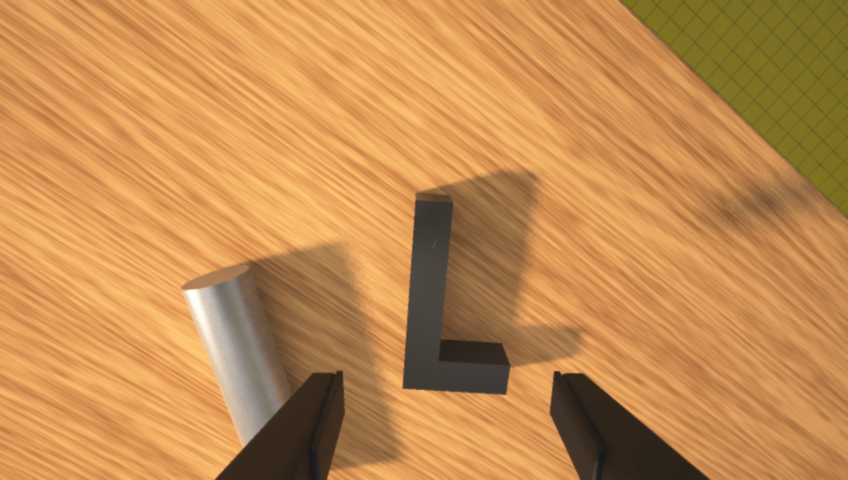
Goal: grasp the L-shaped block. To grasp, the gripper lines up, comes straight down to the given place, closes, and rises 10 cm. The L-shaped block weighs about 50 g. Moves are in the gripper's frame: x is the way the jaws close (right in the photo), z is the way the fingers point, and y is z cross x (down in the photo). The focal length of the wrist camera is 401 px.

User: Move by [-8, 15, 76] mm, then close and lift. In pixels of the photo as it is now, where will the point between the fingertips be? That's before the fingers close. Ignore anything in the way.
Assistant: [421, 327]

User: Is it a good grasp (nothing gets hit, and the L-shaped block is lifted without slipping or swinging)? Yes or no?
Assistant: Yes

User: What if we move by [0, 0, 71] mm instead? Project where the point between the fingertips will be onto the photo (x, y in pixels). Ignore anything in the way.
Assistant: [438, 305]

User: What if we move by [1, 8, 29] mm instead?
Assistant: [444, 363]

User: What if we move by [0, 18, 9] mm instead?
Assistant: [445, 418]

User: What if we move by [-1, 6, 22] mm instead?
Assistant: [440, 371]

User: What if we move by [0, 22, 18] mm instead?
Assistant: [443, 411]

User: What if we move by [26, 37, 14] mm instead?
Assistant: [508, 450]

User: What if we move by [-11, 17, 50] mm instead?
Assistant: [416, 356]
